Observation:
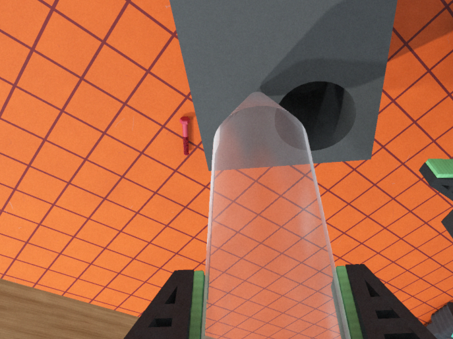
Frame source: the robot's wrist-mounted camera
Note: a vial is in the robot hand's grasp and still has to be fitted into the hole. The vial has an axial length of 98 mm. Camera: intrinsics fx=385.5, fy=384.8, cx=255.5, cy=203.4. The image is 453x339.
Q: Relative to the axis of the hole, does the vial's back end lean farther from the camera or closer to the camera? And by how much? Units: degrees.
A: Farther, 0.8°

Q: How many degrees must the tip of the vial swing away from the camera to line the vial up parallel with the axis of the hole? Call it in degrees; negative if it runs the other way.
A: 0.8

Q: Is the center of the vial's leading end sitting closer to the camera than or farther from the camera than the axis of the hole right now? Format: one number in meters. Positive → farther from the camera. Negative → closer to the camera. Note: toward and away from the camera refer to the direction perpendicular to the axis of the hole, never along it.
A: -0.0135

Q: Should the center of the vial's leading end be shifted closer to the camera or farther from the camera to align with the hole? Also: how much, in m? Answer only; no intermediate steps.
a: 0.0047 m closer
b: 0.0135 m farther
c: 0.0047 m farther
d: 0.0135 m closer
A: b
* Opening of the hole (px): (315, 118)
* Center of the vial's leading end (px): (257, 100)
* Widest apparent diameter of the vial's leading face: 20 px
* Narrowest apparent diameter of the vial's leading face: 18 px
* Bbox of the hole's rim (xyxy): [274, 81, 356, 150]
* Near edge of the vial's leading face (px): (255, 91)
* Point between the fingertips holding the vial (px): (269, 277)
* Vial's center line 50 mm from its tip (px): (265, 210)
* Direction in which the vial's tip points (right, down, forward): [-0.04, -0.73, 0.69]
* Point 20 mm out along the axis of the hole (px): (322, 152)
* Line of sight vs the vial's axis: 31.7°
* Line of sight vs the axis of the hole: 34.6°
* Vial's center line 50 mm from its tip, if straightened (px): (260, 208)
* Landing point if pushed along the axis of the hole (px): (257, 93)
